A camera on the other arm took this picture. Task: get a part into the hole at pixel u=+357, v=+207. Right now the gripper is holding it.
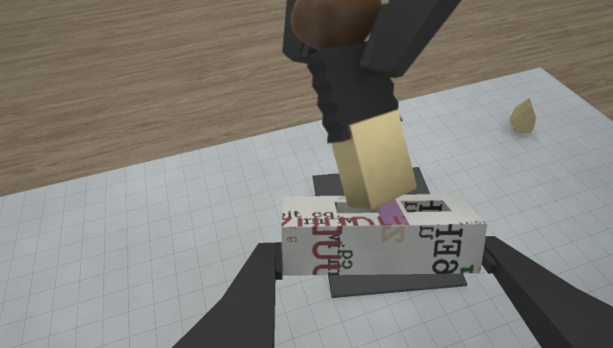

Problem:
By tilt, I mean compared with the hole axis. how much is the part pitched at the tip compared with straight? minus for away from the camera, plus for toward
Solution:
+9°

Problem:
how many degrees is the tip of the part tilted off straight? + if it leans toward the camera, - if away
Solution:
+9°

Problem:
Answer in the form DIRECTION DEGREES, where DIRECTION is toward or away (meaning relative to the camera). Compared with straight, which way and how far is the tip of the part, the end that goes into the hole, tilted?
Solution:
toward 9

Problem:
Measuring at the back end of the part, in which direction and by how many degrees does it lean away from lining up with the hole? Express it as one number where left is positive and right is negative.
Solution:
+16°

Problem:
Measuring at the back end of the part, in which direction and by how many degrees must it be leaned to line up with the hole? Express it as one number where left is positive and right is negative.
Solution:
-16°

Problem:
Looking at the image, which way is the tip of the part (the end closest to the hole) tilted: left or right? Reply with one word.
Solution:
right

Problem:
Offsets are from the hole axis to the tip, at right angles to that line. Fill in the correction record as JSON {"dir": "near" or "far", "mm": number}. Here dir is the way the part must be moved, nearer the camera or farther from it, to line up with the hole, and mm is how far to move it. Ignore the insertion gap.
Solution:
{"dir": "far", "mm": 42}

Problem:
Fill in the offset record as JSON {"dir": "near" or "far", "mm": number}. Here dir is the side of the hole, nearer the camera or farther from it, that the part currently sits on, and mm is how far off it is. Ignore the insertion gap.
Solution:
{"dir": "near", "mm": 42}

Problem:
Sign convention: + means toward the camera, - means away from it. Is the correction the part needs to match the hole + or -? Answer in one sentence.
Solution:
The correction is -.

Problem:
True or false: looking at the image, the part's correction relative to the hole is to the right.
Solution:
False
